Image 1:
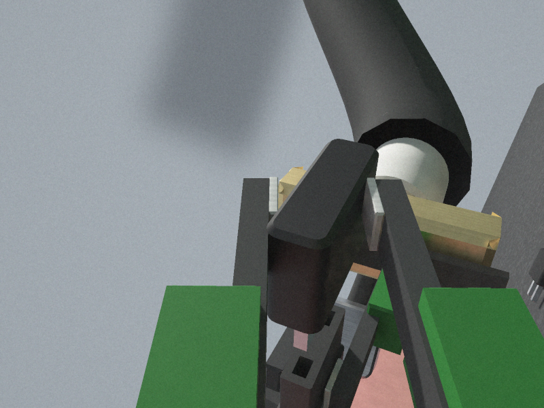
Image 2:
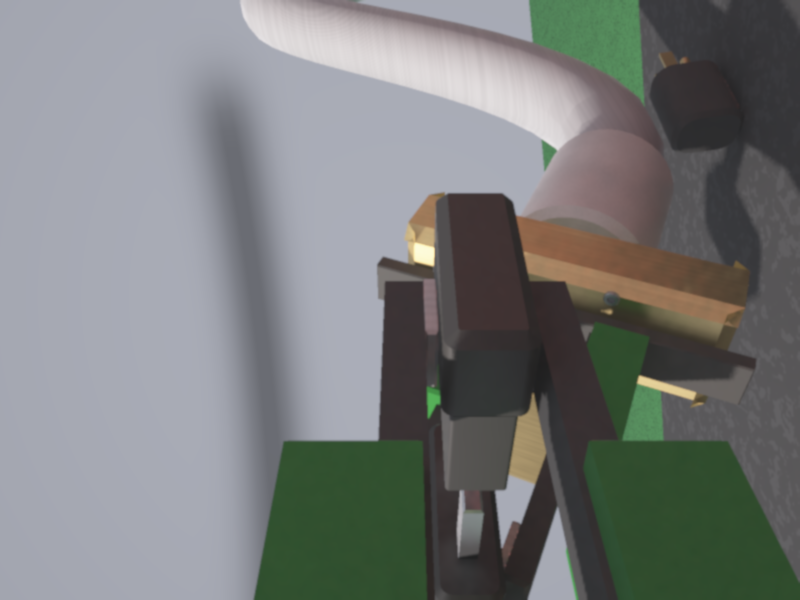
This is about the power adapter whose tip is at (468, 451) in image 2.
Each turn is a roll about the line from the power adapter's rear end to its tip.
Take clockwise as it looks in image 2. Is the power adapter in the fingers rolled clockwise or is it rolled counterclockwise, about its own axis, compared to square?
Counterclockwise

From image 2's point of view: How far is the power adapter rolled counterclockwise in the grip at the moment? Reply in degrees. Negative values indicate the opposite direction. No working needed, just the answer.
24.0

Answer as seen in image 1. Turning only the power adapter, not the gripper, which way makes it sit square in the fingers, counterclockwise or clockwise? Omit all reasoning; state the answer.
Counterclockwise

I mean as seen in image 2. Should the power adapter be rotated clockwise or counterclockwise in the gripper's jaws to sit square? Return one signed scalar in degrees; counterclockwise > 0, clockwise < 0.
-24.0
